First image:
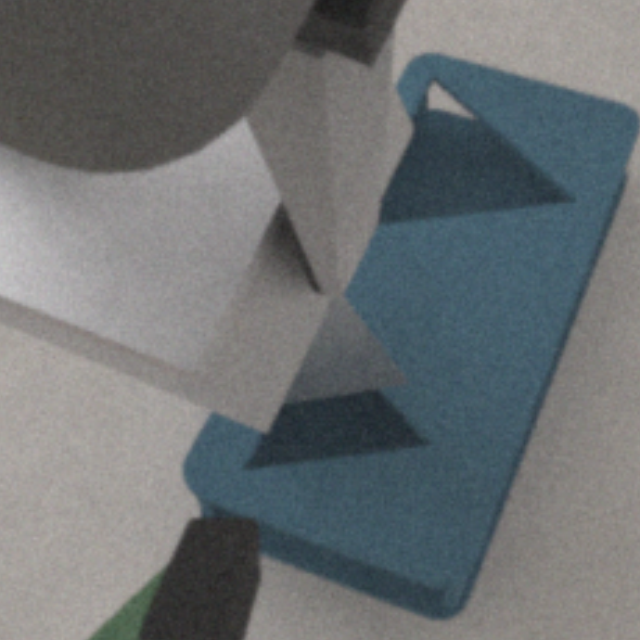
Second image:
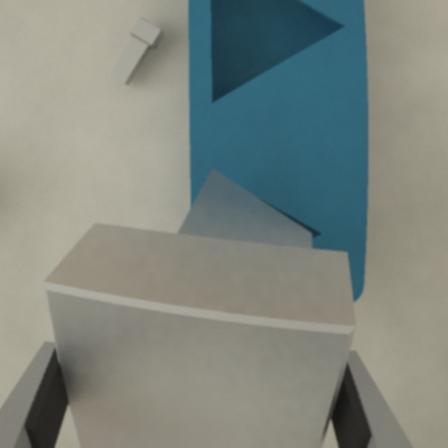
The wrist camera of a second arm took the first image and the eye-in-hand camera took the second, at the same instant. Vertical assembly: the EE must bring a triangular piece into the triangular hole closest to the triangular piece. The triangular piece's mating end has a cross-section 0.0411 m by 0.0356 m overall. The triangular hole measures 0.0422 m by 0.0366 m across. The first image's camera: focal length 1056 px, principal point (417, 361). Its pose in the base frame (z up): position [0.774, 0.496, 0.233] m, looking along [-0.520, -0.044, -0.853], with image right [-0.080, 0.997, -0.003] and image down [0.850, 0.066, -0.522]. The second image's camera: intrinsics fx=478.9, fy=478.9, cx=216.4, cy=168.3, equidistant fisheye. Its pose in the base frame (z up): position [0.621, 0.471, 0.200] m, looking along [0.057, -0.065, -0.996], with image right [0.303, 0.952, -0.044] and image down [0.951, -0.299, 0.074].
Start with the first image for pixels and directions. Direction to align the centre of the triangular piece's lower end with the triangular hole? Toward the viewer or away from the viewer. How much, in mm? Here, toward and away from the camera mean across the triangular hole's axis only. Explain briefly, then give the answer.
The first image: leading end at (316, 349), triangular hole at (332, 410)
The second image: leading end at (244, 224), triangular hole at (258, 234)
Let g be the gap along the axis, d the offset away from the first image's camera, and s the offset to the right in the first image
s ≈ -1.3 mm
In the first image it looks 13.8 mm out along the axis: 0.49 g + 0.87 d = 13.8
In the second image it looks -4.3 mm out along the axis: 0.21 g - 0.91 d - 0.34 s = -4.3
Solving: g = 13.4 mm, d = 8.3 mm
So: toward, 8.3 mm
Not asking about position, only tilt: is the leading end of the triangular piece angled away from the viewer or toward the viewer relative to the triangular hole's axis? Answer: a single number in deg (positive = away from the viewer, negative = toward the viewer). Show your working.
Leading end at (316, 349)
50 mm back along its center line: (227, 254)
If it were straight, that would be at (293, 201)
The difference has a component of 34.7 px toward the viewer
At about 4.36 px/mm, that's 34.7 / 4.36 = 8.0 mm
Its back end leans asin(8.0 / 50) = 9° that way, so its leading end points away from the viewer
So: +9
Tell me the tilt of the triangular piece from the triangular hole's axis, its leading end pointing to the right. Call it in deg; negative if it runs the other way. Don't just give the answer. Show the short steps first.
Leading end at (316, 349)
50 mm back along its center line: (227, 254)
If it were straight, that would be at (293, 201)
The difference has a component of 73.0 px to the left
At about 5.63 px/mm, that's 73.0 / 5.63 = 13.0 mm
Its back end leans asin(13.0 / 50) = 15° that way, so its leading end points to the right
So: +15
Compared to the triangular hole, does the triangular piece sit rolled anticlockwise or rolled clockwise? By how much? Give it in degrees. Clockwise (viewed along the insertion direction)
clockwise, 5°
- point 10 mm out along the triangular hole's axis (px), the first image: (328, 388)
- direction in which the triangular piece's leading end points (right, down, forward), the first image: [0.23, 0.32, 0.92]
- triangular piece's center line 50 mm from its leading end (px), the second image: (220, 310)
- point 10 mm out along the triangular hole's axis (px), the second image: (259, 240)
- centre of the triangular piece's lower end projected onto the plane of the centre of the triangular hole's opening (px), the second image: (244, 218)
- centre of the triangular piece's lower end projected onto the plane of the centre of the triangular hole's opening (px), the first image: (321, 379)
